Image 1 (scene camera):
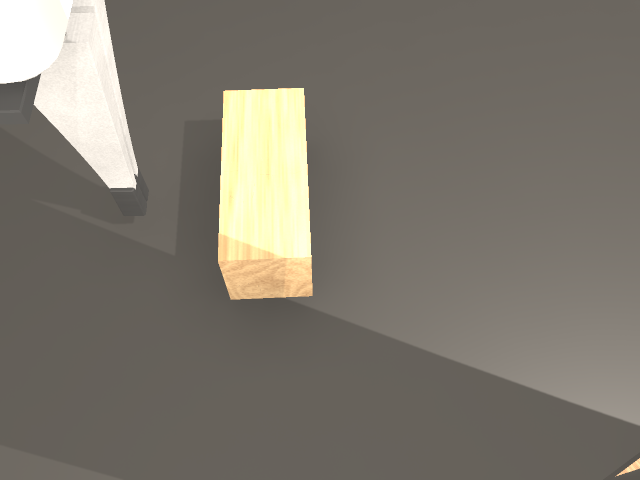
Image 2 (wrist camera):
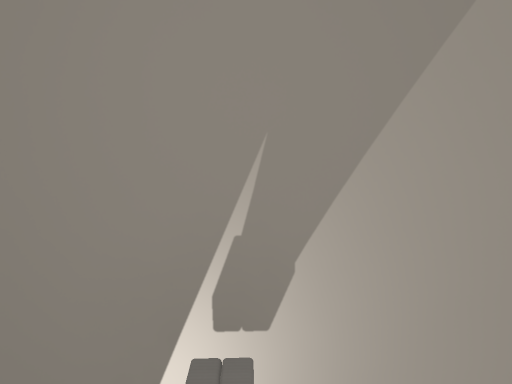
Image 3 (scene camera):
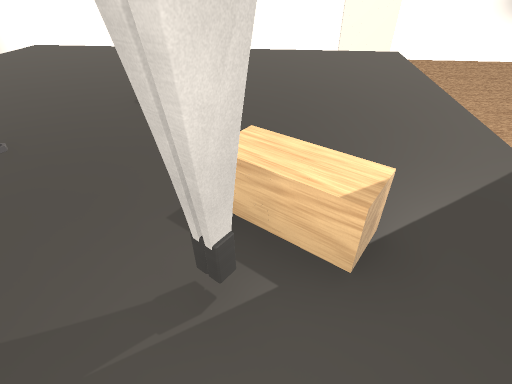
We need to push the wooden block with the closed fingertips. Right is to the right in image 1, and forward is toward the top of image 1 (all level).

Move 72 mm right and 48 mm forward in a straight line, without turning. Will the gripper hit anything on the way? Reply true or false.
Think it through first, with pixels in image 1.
Path of the gripper's tip: [136, 202] to [286, 123]
Height above the table: 14 mm to 14 mm
After 46 mm, a finger hits the wooden block at [223, 114].
Answer: true
